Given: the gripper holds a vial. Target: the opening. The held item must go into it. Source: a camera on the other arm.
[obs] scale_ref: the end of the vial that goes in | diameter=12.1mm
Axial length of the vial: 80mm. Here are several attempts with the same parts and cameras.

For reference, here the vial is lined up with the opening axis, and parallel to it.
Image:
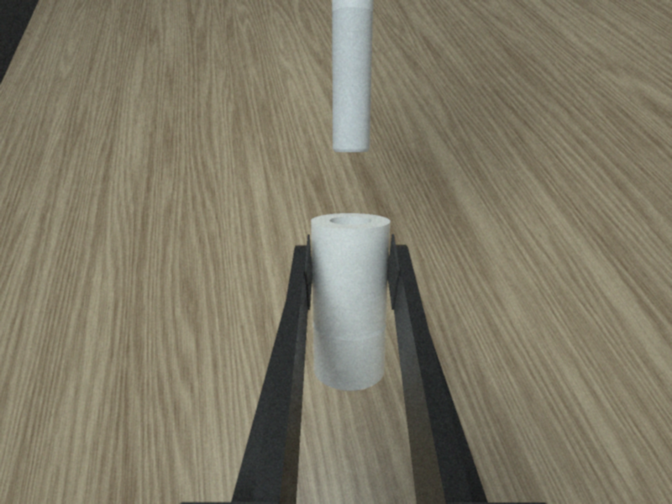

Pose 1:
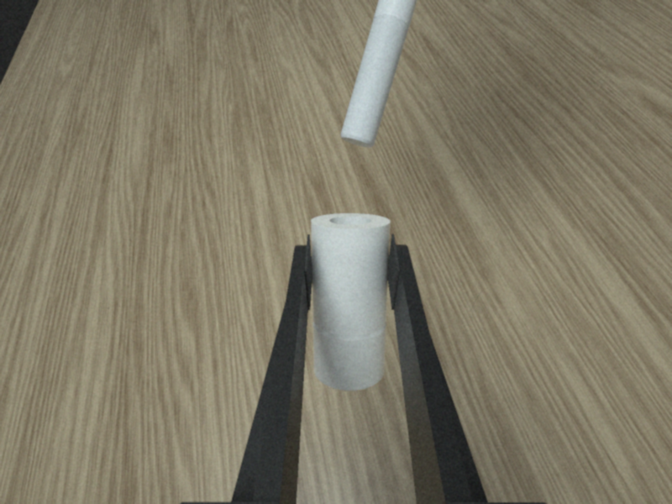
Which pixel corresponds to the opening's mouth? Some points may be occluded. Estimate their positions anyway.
[350, 220]
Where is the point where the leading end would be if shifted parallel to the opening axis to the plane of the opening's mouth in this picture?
[355, 215]
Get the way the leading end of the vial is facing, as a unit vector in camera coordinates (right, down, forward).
[-0.28, 0.95, 0.13]

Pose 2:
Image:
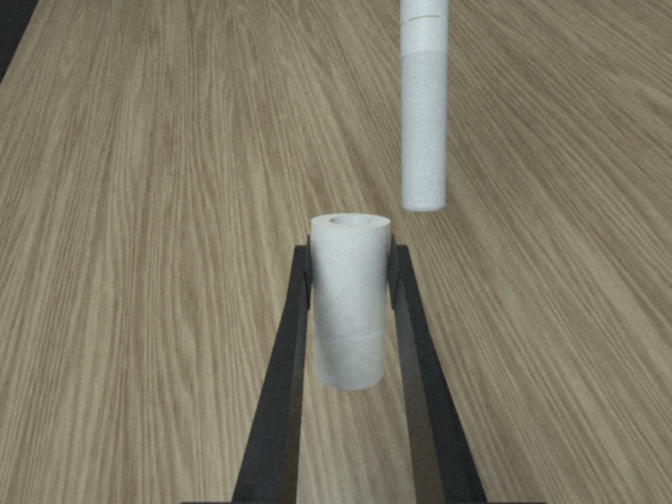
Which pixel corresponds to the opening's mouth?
[350, 220]
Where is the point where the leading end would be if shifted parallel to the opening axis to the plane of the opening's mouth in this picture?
[421, 235]
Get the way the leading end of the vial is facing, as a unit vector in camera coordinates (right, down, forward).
[0.04, 0.98, 0.19]

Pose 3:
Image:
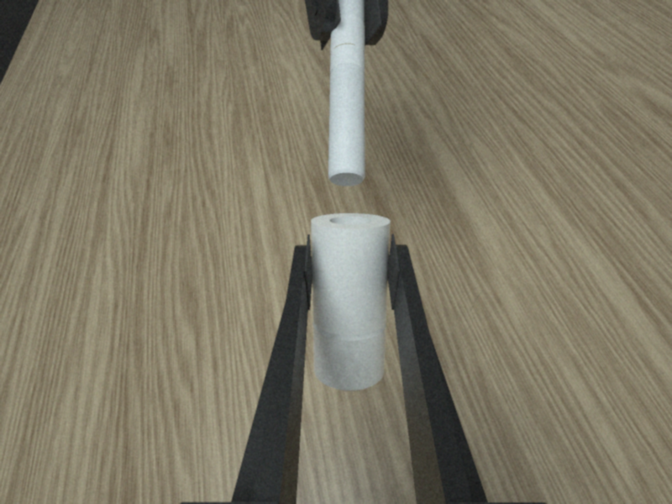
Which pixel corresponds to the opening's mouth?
[350, 220]
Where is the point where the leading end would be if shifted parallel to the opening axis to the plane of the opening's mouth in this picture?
[346, 221]
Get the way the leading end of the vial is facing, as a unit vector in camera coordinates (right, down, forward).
[-0.01, 0.97, -0.23]

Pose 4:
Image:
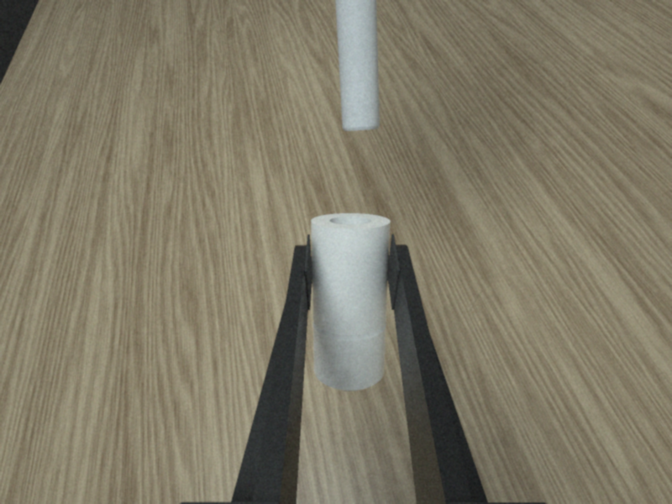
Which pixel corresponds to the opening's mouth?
[350, 220]
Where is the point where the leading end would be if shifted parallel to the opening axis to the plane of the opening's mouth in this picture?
[359, 219]
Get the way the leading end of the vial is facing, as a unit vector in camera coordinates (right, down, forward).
[0.06, 0.95, 0.32]

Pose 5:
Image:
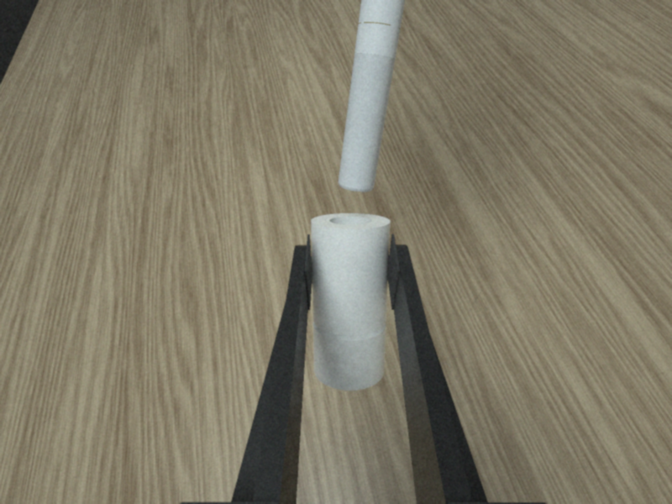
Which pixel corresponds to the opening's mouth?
[350, 220]
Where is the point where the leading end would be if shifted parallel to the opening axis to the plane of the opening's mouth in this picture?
[355, 220]
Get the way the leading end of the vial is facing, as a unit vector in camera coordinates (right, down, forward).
[-0.13, 0.92, 0.38]

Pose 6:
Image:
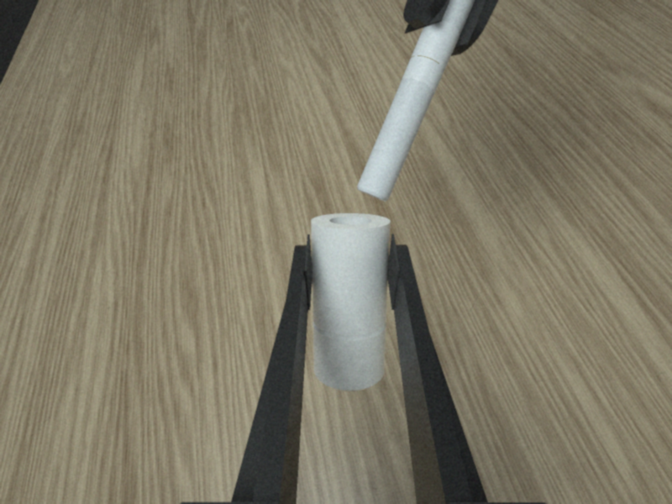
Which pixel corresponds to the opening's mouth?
[350, 220]
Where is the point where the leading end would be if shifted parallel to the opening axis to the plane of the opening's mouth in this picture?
[371, 216]
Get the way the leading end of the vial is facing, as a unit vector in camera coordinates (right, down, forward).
[-0.39, 0.91, 0.12]

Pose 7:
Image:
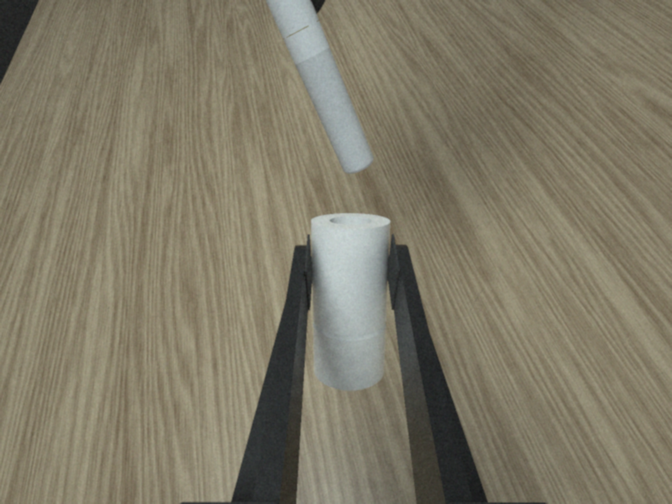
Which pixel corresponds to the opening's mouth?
[350, 220]
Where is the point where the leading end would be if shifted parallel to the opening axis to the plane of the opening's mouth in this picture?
[358, 212]
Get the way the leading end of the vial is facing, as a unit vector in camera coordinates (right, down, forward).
[0.41, 0.77, 0.49]
